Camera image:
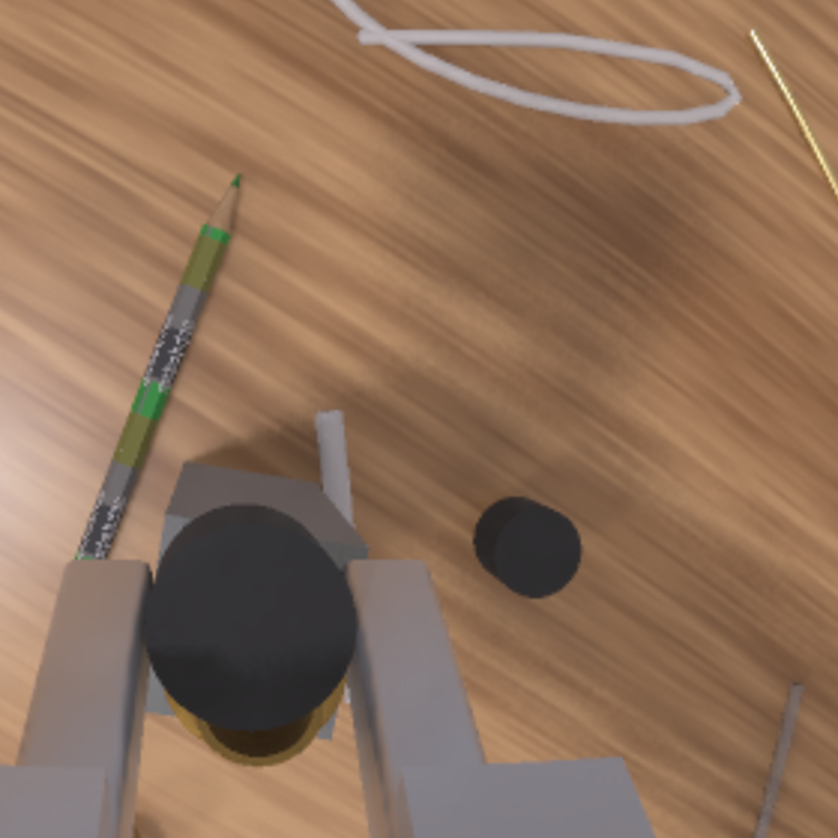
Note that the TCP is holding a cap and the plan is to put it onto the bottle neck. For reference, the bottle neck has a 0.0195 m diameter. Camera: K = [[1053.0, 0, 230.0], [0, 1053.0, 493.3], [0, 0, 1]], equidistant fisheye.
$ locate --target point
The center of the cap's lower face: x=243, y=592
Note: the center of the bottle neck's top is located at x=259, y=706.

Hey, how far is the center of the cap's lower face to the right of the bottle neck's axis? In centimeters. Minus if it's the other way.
-0.03
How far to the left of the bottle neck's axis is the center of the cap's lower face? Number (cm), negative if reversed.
0.03
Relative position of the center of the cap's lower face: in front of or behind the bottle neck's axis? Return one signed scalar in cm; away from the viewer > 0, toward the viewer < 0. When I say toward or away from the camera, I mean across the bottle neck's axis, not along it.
-1.73
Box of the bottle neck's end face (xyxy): [191, 641, 325, 768]
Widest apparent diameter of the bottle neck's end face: 134 px
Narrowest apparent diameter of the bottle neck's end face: 125 px
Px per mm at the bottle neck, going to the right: 6.9
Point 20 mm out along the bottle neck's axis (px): x=264, y=755
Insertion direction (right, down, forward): [-0.01, -0.12, 0.99]
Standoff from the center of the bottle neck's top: 0.08 cm
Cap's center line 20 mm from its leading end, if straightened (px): x=247, y=627
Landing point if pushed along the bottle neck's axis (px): x=243, y=591
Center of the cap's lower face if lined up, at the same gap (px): x=259, y=707
